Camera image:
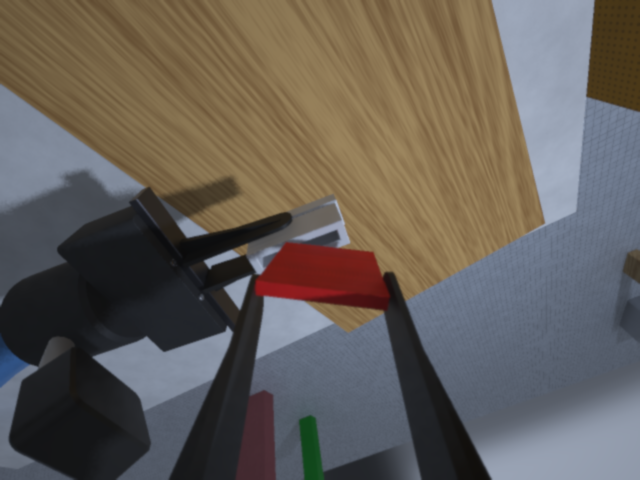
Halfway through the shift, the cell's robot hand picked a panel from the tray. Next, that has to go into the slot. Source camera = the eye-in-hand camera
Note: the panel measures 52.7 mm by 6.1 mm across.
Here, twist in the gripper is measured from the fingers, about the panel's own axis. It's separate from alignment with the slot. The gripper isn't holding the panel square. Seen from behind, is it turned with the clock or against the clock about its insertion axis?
It's turned with the clock.
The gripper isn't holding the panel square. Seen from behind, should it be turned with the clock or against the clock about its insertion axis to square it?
It should be turned against the clock.
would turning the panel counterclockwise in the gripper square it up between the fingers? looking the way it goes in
yes
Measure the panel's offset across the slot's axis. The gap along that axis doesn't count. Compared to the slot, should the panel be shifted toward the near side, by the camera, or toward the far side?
Toward the far side, 3.6 mm.
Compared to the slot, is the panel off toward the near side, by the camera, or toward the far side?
Toward the near side, 3.6 mm.
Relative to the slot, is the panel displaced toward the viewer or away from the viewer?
Toward the viewer
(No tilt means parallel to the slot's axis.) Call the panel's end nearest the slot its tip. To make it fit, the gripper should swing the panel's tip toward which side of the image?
Left
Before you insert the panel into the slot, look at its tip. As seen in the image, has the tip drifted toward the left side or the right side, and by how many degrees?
The right side, 9 degrees
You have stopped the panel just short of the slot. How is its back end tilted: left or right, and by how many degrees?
Left, 9°
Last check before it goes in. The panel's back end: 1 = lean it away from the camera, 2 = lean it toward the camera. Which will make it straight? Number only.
1
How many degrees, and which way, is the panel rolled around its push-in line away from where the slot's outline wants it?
25° clockwise.
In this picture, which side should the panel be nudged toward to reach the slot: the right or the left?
It should be nudged toward the left.
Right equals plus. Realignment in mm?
-18.1 mm
